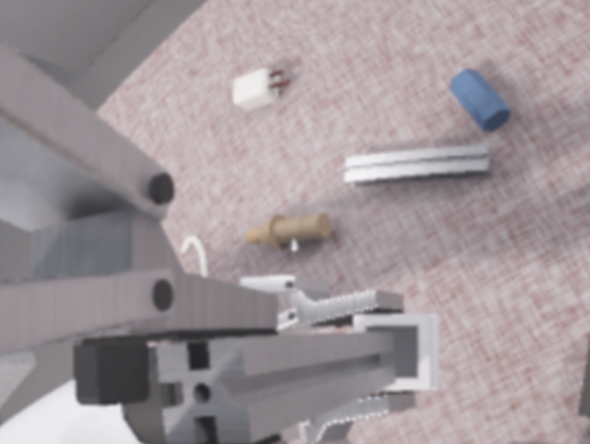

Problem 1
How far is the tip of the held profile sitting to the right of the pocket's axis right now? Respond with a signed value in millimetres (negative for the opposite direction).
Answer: -8.1
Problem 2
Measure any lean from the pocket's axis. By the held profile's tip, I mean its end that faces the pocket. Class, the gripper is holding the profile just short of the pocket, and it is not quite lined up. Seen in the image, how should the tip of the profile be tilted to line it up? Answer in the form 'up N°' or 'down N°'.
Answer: down 3°
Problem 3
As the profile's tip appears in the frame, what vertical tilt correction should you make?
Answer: Tip tilted down
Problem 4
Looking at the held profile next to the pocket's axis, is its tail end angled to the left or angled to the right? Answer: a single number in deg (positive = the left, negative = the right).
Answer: 5
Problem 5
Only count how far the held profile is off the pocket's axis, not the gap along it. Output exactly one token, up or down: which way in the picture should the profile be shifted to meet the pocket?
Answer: up
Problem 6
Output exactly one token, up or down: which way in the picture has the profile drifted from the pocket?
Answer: down
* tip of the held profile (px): (369, 359)
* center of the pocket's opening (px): (391, 352)
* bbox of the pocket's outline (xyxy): [364, 324, 418, 379]
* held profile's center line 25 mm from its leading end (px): (349, 363)
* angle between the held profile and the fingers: 0°
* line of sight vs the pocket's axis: 9°
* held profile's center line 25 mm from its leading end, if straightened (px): (355, 359)
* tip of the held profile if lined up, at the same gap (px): (389, 352)
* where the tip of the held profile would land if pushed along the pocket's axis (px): (370, 359)
